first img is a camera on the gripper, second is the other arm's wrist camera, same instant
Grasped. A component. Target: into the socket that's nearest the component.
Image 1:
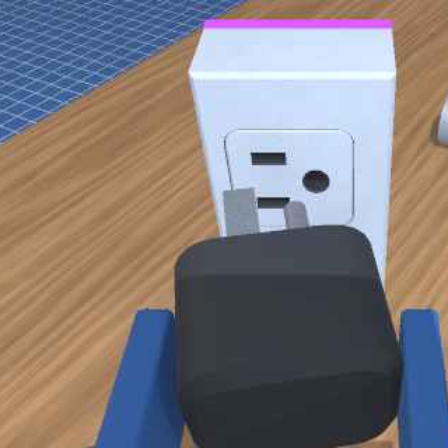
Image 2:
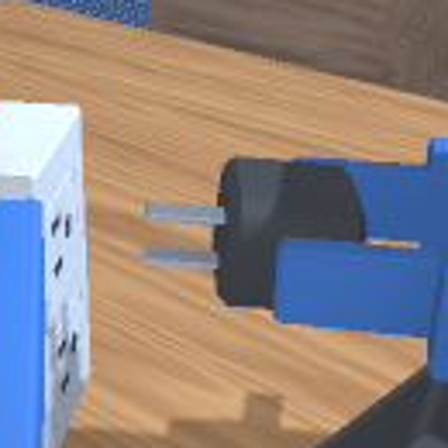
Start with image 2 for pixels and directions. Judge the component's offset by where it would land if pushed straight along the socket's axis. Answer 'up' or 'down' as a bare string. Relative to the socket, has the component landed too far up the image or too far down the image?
up

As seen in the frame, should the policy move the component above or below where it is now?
Below

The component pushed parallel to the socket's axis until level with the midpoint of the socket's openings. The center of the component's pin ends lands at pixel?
[57, 214]

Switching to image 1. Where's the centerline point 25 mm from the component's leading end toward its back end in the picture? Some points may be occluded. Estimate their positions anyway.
[280, 301]

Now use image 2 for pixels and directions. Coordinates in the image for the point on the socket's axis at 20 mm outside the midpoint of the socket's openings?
[137, 243]

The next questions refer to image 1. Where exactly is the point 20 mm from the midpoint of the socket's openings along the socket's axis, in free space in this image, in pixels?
[286, 233]

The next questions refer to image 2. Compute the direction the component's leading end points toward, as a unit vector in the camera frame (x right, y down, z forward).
[-1.00, -0.09, 0.04]

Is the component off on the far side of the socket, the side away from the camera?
No

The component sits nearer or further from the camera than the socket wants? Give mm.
Nearer, 7.0 mm.

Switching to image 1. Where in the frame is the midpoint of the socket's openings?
[292, 181]

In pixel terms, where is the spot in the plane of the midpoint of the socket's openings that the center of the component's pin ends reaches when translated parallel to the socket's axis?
[275, 151]

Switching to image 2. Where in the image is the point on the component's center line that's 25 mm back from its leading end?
[245, 230]

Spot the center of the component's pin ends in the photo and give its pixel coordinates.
[145, 221]

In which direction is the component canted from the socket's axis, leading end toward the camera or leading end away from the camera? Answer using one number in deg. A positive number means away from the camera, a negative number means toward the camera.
-11.8

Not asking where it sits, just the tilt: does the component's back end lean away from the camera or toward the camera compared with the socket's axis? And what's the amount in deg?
11.8° away

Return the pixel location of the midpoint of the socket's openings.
[62, 236]

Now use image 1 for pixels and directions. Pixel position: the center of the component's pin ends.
[266, 211]

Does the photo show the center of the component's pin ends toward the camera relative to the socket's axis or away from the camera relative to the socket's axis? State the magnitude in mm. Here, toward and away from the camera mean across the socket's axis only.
7.6 mm toward
